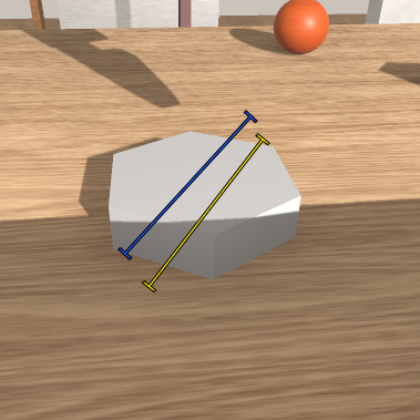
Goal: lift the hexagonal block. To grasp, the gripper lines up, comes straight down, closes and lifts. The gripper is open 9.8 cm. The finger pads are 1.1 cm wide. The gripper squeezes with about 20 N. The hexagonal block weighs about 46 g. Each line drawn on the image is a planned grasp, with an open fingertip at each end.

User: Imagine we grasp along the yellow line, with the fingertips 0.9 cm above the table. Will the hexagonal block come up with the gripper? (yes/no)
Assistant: yes
